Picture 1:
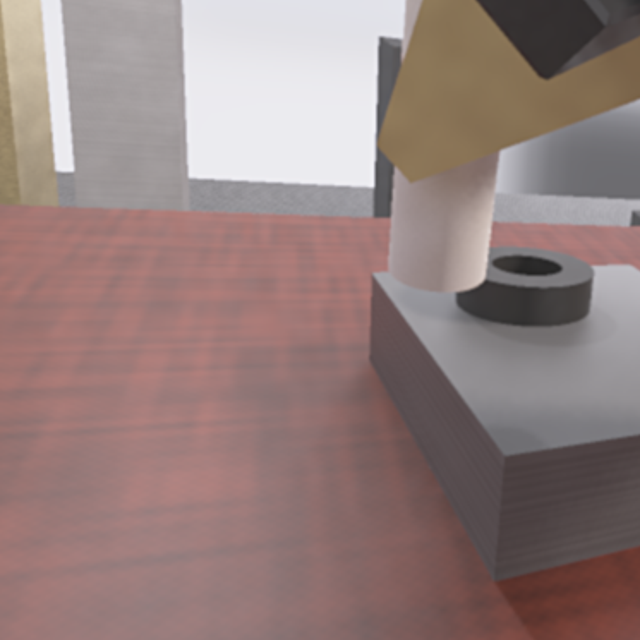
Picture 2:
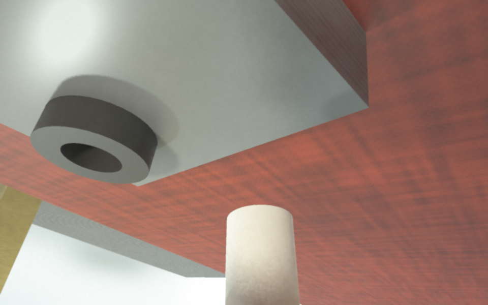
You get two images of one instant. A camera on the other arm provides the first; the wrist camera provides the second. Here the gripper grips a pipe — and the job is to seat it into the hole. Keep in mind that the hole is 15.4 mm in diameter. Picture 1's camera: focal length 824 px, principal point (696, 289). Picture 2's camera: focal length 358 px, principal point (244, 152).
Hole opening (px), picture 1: (527, 265)
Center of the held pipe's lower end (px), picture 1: (437, 270)
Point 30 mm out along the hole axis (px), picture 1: (539, 127)
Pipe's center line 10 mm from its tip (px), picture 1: (442, 213)
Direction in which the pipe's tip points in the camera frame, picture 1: [-0.22, 0.88, 0.43]
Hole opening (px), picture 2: (91, 158)
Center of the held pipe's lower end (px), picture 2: (259, 219)
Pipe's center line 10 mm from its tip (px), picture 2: (260, 262)
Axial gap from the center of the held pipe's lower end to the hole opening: 10.5 mm
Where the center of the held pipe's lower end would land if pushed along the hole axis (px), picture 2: (264, 179)
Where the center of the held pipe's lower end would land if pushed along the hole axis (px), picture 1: (434, 329)

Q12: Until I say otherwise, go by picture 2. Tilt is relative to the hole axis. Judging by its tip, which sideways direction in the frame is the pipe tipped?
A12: Left

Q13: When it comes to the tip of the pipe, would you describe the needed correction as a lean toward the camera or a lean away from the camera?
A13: Toward

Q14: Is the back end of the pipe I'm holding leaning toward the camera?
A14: Yes.

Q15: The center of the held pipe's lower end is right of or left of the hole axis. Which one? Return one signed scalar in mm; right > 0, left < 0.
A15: +42.6

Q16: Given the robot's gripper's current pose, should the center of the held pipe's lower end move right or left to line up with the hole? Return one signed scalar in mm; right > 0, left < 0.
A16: -42.6

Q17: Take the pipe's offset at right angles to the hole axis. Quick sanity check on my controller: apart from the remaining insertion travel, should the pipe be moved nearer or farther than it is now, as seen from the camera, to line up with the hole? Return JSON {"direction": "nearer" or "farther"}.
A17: {"direction": "farther"}

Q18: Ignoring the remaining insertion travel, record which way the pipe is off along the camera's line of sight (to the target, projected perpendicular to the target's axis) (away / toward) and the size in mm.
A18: Toward, 12.6 mm

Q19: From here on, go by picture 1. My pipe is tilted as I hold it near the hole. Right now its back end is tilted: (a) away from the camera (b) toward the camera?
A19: b

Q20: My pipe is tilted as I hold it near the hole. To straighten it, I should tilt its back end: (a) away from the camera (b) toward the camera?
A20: a

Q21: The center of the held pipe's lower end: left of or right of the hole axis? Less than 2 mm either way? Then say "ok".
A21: Left
